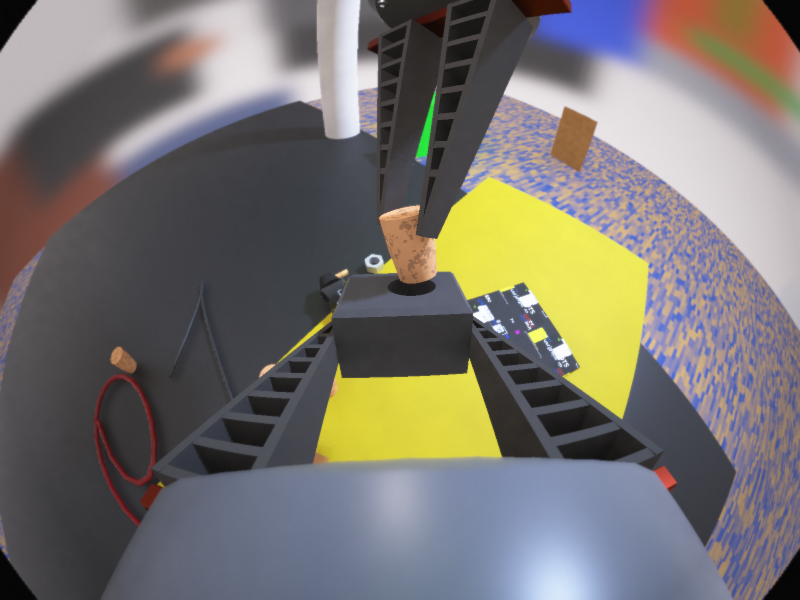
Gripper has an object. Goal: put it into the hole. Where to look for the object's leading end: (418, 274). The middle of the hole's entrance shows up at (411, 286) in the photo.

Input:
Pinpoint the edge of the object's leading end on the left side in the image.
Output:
(399, 277)
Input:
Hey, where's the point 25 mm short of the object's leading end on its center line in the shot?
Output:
(404, 213)
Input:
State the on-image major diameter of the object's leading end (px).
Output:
38 px
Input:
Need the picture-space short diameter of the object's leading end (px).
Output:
15 px
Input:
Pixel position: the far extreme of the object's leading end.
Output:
(417, 267)
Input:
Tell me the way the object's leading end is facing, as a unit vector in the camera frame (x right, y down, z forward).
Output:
[0.22, 0.86, 0.47]
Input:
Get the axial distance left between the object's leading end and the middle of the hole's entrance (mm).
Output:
2.9 mm
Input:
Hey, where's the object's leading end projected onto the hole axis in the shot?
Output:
(411, 278)
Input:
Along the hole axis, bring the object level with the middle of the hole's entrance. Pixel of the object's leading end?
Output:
(418, 281)
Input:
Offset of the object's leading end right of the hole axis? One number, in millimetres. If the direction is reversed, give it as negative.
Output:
2.6
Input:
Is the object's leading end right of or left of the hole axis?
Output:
Right
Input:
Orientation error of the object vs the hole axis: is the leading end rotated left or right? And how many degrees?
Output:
Right, 10 deg
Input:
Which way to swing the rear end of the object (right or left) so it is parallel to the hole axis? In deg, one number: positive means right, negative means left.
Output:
10
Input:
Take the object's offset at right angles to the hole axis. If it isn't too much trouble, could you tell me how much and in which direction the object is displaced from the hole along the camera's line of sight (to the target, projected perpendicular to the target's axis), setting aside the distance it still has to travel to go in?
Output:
4.8 mm away from the camera
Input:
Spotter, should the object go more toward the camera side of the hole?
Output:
Yes
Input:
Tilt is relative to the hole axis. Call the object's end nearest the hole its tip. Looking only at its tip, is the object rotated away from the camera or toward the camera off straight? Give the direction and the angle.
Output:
Away from the camera, 4°
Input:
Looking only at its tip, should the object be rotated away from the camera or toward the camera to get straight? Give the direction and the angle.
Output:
Toward the camera, 4°
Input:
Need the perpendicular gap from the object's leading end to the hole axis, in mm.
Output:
5.4 mm
